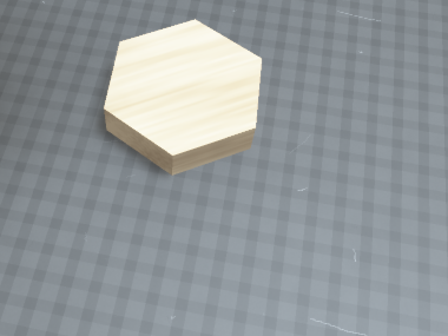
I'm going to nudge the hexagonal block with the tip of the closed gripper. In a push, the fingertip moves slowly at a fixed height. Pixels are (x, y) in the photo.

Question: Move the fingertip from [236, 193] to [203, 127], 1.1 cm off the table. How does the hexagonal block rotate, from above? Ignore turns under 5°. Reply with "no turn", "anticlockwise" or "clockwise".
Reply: no turn
